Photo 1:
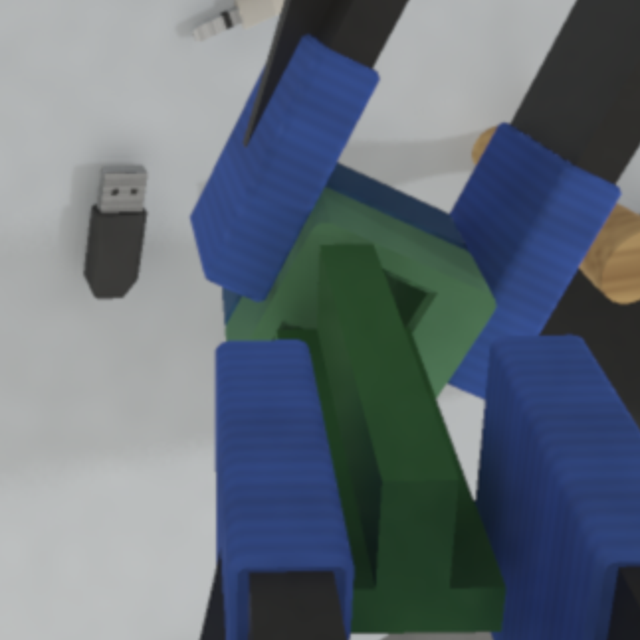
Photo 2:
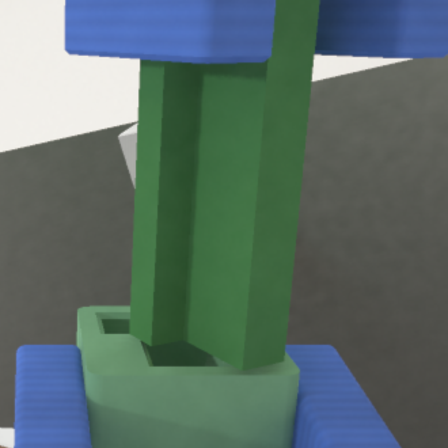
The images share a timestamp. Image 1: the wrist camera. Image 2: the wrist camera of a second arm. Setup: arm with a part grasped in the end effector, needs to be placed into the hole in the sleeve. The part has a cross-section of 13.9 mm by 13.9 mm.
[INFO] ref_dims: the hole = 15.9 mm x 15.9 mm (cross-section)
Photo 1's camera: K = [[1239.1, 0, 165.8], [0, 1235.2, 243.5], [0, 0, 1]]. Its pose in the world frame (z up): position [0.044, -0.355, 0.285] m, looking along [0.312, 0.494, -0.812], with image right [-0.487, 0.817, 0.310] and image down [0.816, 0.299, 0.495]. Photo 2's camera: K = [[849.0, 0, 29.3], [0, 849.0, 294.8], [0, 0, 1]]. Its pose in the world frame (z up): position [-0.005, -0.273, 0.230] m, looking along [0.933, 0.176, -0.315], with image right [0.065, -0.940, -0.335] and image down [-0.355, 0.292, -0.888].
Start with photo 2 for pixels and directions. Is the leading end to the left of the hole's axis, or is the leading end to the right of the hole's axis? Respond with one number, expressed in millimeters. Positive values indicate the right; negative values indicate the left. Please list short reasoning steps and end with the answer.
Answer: Leading end at (219, 344), hole at (178, 337)
Gap along the axis ≈ 0.5 mm
Pushed straight in, it lands at (219, 347)
Its miss has a component of 41.5 px to the right
Scale that way ≈ 9.29 px/mm
Offset = 41.5 / 9.29 = 4.5 mm
Answer: 4.5

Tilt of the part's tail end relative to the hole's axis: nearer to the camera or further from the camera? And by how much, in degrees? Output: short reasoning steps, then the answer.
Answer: If it were straight, the part would be seen about 69° from end-on
It's seen about 69° from end-on
Its tail end leans 69 - 69 = 0°
Answer: 0°

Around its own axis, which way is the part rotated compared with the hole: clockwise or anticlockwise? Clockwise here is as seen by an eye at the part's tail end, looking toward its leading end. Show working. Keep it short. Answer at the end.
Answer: Across its leading end, its midline runs from (166, 354) to (269, 333)
Matched to the hole, that would run from (154, 344) to (283, 344)
So it's rolled about 27° anticlockwise
Answer: anticlockwise

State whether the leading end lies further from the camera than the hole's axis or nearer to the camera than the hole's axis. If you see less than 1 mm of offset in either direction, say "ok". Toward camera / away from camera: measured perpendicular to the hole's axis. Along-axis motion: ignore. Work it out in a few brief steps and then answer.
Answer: Photo 2: leading end at (219, 344), hole at (178, 337)
Photo 1: leading end at (344, 305), hole at (360, 342)
Let g be the gap along the axis, d the offset away from photo 2's camera, and s the offset to the right in photo 2
s ≈ 4.5 mm
In photo 2 it looks -0.5 mm out along the axis: 0.94 g + 0.35 d - 0.01 s = -0.5
In photo 1 it looks -0.6 mm across the axis (right is positive): -0.82 d - 0.57 s = -0.6
Solving: g = 0.4 mm, d = -2.4 mm
Answer: nearer
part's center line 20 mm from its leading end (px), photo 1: (372, 407)
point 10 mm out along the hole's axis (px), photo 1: (374, 391)
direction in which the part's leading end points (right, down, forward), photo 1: [0.00, -0.41, 0.91]
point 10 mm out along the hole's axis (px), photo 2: (183, 250)
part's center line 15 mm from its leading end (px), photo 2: (229, 207)
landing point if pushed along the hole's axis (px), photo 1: (343, 303)
